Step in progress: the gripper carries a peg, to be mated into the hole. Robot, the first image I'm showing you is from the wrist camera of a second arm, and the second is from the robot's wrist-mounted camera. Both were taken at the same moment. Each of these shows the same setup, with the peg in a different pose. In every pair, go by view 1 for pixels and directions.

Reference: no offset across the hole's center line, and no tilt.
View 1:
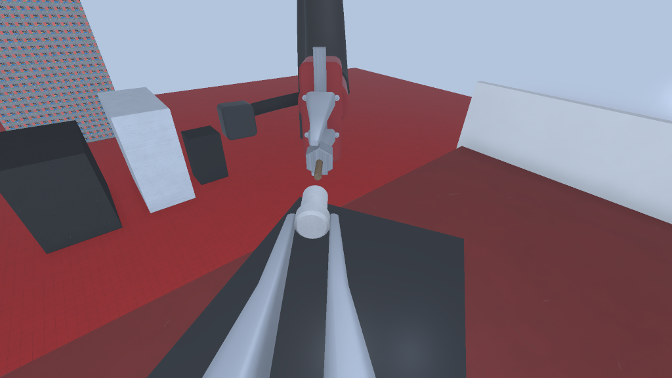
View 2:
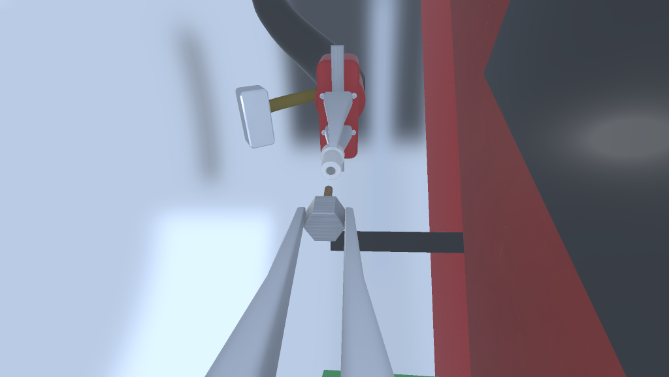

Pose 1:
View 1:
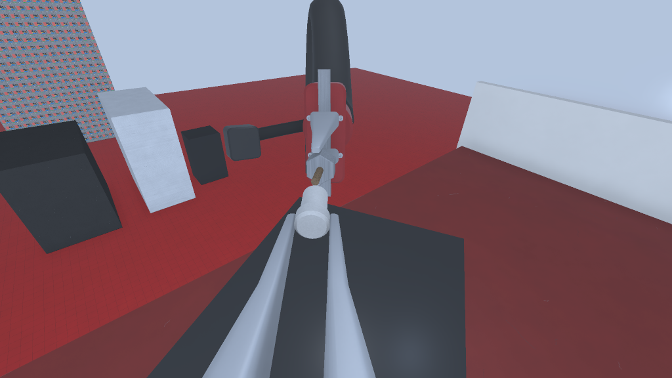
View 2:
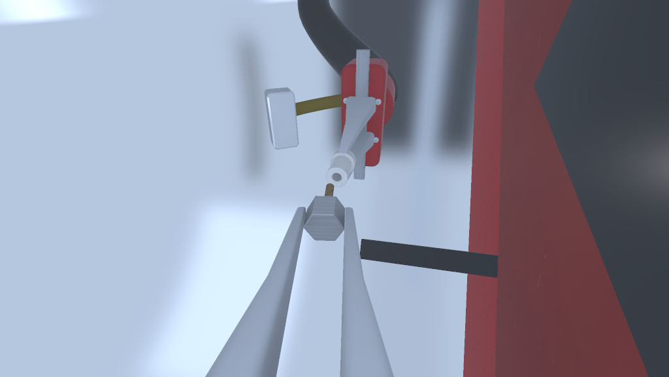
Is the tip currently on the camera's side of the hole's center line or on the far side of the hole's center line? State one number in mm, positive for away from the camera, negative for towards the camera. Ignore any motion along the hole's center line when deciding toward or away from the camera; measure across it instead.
-1.0
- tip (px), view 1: (315, 181)
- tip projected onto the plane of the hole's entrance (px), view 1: (313, 193)
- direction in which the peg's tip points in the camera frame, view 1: [-0.09, 0.41, -0.91]
